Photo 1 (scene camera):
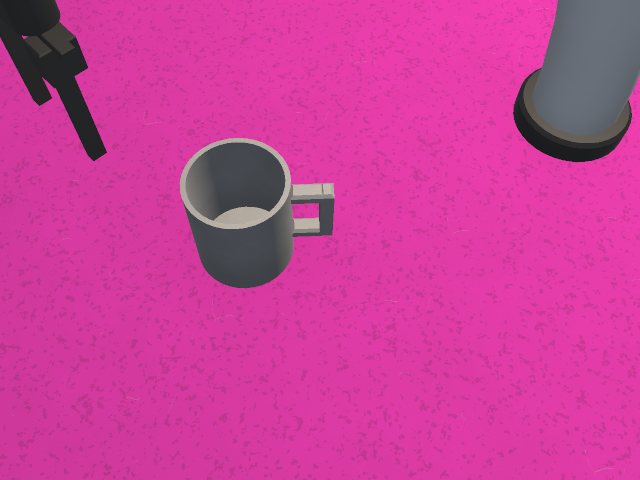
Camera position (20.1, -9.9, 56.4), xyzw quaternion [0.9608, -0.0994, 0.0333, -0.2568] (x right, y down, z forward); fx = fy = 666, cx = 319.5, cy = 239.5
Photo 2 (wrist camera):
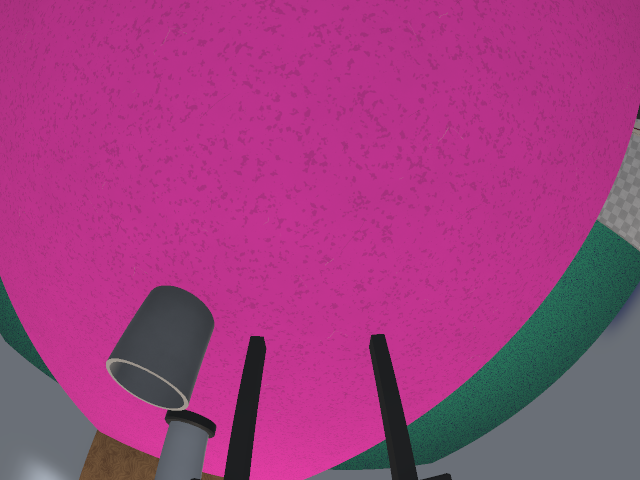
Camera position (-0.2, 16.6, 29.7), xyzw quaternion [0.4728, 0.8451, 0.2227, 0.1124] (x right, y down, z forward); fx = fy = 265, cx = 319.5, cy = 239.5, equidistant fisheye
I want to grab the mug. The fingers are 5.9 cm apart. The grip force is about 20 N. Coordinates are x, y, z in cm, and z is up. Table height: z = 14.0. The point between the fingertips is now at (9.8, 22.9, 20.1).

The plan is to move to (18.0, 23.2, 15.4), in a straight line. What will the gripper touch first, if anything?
Nothing
